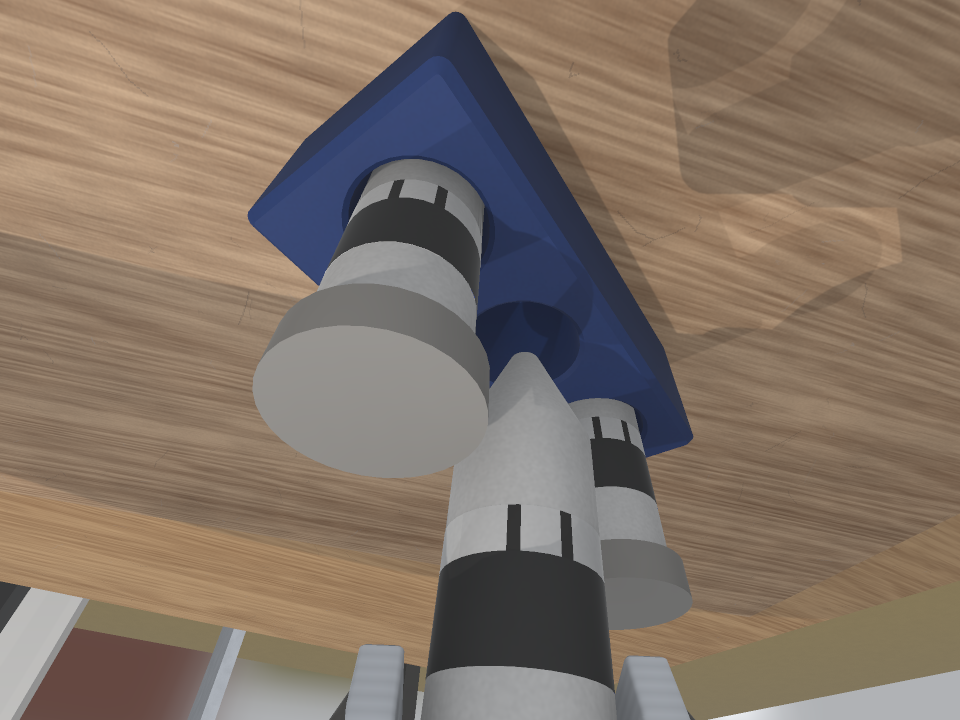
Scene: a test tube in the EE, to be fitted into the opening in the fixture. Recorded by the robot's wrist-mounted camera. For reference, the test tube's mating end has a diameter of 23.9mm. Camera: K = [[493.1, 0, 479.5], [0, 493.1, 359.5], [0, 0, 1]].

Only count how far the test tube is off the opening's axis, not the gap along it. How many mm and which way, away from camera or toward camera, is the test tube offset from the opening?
4.2 mm toward the camera.
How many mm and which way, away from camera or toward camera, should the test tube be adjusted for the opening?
4.2 mm away from the camera.
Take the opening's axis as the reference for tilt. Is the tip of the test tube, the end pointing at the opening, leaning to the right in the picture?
Yes
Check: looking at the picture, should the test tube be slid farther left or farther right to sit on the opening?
Farther left
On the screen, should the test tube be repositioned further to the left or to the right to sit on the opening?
It should be repositioned further to the left.
